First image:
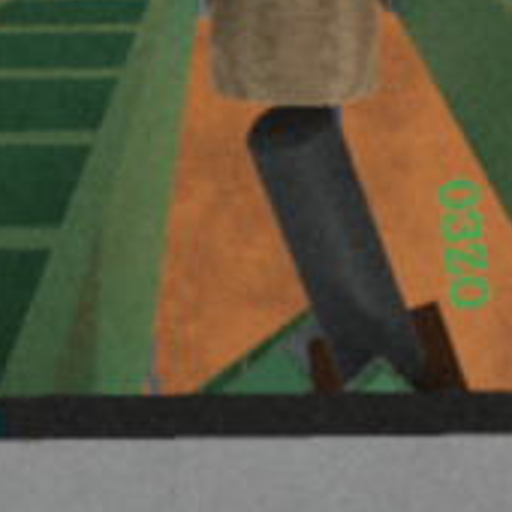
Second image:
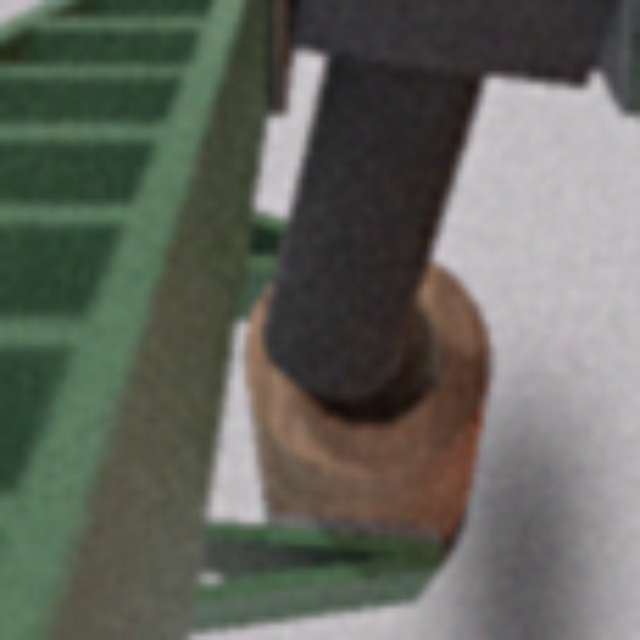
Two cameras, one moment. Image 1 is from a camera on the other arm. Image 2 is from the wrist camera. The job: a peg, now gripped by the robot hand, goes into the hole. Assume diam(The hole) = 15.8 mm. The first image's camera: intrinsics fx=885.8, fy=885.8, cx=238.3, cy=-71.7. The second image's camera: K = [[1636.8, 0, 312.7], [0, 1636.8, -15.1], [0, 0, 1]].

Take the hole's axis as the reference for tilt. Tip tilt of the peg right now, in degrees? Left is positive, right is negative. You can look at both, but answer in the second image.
+11.3°
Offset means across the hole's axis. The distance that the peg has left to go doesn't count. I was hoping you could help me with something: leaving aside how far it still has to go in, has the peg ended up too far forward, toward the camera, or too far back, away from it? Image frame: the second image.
forward
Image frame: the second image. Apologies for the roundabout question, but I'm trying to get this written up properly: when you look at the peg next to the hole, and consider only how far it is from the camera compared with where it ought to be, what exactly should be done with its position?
Move it farther from the camera
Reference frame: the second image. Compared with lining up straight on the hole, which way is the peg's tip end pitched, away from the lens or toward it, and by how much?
Toward the lens, 19.3°
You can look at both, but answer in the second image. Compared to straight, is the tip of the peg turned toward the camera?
Yes
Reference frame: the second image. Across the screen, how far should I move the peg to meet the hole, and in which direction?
4.2 mm to the right
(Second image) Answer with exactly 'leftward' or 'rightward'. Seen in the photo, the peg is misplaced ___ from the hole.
leftward
